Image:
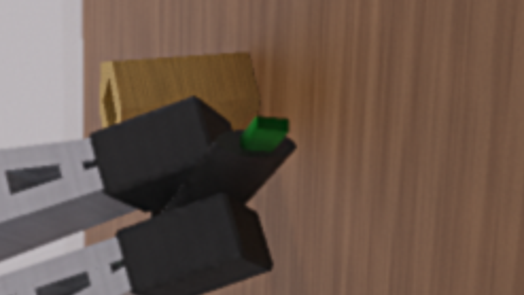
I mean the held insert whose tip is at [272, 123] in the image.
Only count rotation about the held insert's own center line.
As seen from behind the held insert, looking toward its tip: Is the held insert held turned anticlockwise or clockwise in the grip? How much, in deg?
16° anticlockwise
